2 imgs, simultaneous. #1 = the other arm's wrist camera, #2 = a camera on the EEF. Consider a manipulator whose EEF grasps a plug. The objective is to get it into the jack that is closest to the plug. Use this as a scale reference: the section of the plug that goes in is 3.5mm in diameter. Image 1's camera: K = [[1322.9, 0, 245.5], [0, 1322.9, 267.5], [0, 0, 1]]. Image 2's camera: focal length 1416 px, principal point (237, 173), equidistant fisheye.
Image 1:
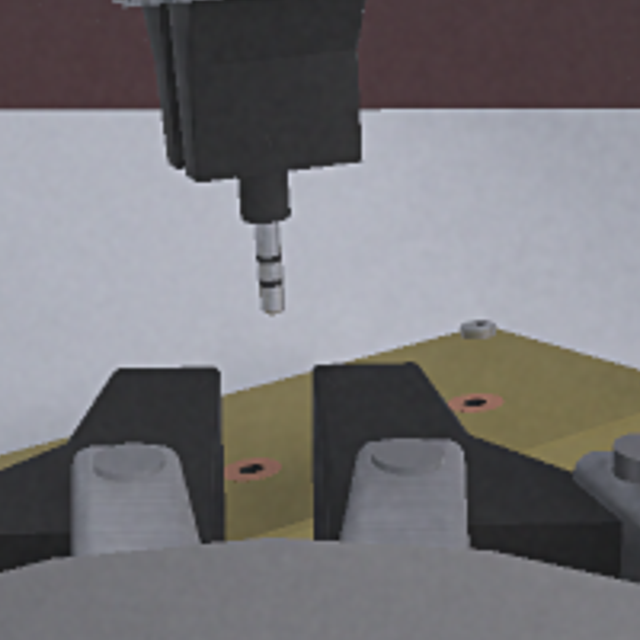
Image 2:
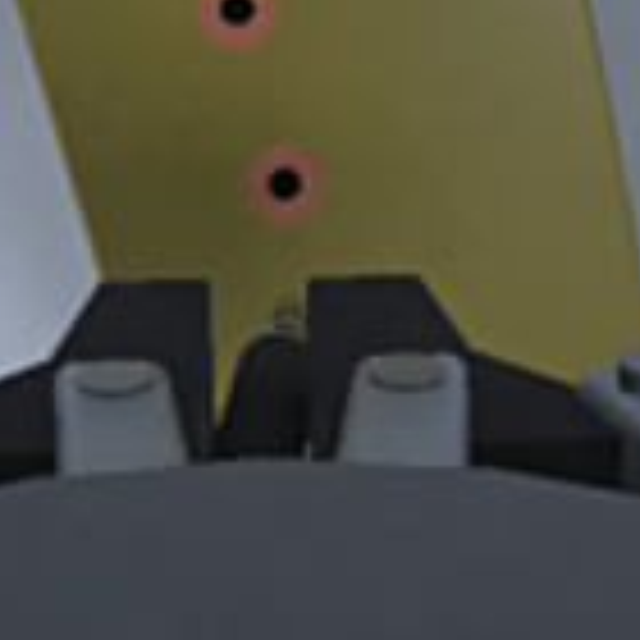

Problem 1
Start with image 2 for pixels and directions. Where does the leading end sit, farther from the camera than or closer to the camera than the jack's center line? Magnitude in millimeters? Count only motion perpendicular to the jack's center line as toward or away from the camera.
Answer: 6 mm farther

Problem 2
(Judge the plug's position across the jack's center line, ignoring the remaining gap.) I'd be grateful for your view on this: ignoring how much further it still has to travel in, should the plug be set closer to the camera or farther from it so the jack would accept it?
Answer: closer

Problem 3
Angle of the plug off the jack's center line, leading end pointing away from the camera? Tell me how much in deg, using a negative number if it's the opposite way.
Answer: -0.9
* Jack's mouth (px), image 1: (251, 469)
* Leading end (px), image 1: (273, 311)
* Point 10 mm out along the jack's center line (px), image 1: (242, 403)
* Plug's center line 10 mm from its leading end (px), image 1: (268, 244)
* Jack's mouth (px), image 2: (284, 183)
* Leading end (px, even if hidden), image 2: (292, 310)
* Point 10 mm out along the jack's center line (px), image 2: (287, 209)
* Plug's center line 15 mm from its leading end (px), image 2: (276, 375)
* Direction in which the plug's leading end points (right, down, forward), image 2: [0.12, -0.27, 0.95]
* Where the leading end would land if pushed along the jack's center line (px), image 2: (286, 239)
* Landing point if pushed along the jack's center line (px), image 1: (292, 460)

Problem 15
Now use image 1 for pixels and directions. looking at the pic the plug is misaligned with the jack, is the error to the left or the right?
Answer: to the right

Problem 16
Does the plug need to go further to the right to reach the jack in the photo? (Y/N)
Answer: N
